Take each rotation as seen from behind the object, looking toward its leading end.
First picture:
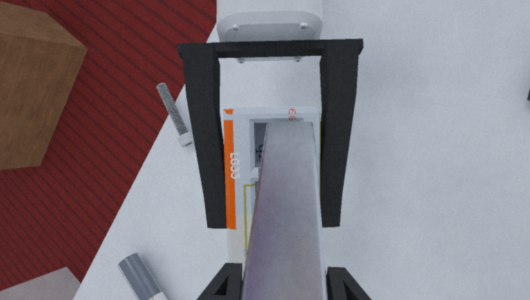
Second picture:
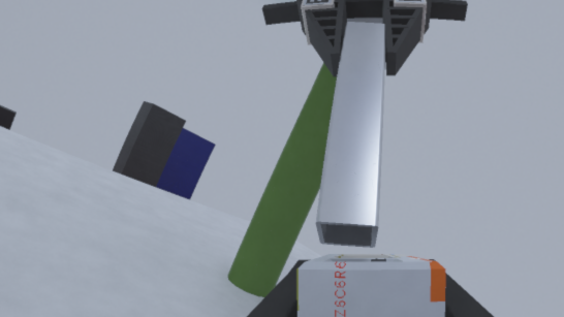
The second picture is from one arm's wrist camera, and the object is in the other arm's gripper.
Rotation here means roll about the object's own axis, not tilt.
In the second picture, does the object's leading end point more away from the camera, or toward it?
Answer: Toward

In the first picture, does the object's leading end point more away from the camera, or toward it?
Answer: Away

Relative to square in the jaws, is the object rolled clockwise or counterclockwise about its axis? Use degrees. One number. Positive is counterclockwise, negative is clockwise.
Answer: +3.5
